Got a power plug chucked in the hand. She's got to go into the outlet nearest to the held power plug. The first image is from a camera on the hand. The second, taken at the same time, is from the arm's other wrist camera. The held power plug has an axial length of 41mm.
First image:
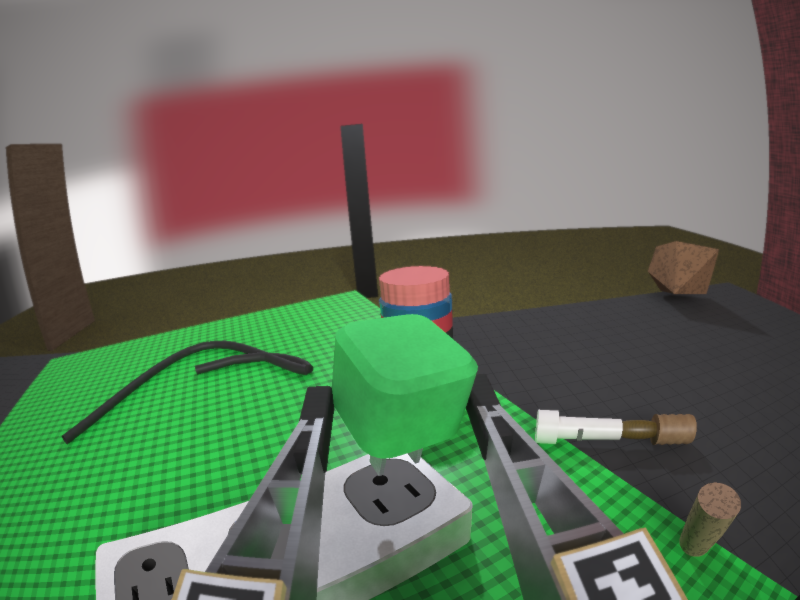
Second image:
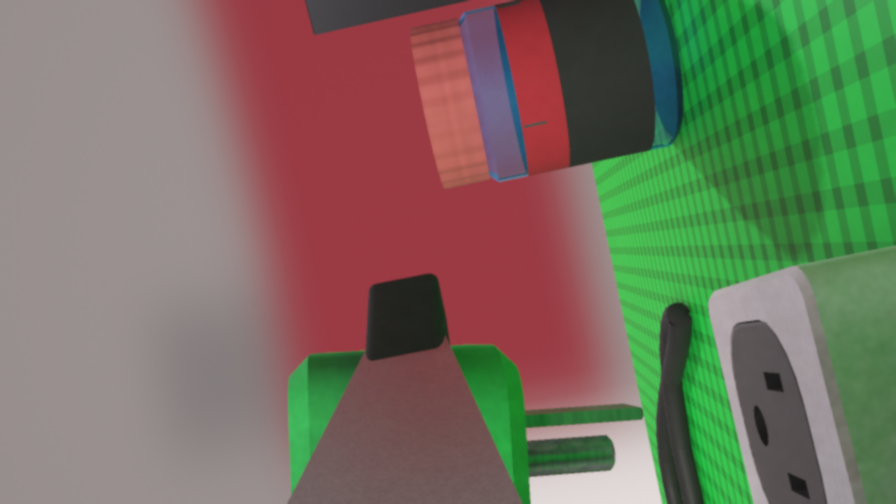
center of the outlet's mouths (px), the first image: (388, 489)
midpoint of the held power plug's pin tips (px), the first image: (386, 451)
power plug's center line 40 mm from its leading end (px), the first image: (406, 346)
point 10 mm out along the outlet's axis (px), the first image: (386, 469)
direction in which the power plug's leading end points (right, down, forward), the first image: [-0.15, 0.90, 0.42]
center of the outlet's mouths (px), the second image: (773, 429)
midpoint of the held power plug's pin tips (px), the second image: (625, 458)
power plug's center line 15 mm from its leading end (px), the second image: (510, 467)
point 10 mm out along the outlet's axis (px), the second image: (695, 444)
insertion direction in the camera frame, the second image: [0.98, -0.20, -0.06]
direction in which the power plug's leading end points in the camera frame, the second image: [0.99, -0.04, 0.13]
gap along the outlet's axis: 19 mm
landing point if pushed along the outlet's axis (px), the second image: (777, 429)
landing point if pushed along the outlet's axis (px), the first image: (391, 492)
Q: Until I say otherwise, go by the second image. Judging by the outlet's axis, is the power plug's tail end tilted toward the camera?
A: yes
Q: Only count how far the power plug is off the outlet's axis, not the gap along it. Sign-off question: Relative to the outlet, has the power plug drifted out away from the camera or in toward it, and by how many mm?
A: In toward the camera, 2 mm
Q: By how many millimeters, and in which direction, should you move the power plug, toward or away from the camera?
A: 2 mm away from the camera
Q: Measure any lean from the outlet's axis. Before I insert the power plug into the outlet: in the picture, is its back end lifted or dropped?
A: Lifted
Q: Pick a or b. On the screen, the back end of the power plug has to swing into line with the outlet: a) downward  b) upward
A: a
